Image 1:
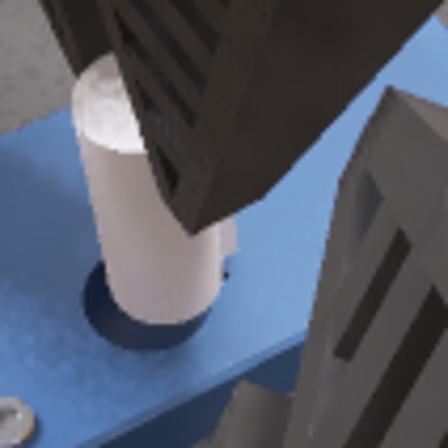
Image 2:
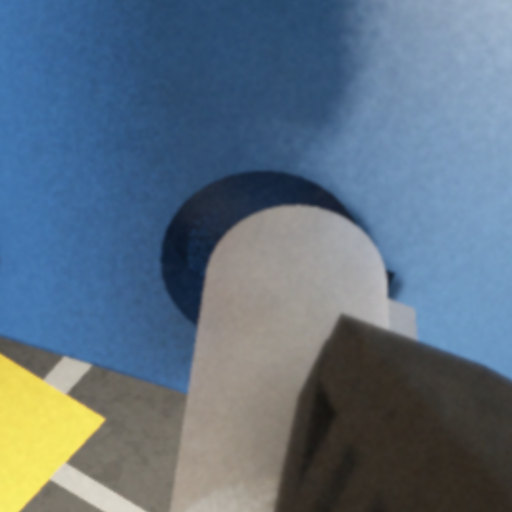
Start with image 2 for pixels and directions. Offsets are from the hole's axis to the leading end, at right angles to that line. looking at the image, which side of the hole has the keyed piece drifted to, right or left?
right
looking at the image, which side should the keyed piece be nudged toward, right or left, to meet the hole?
left
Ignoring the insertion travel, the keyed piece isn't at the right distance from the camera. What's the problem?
It's too far from the camera.
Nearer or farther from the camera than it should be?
farther
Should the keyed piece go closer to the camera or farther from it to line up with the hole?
Closer
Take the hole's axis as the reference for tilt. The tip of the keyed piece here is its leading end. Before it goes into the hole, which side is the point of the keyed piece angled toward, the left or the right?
It's angled toward the right.
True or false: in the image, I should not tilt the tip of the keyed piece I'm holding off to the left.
False
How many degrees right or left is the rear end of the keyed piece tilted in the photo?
3° left.
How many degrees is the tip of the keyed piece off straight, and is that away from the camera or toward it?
2°, away from the camera
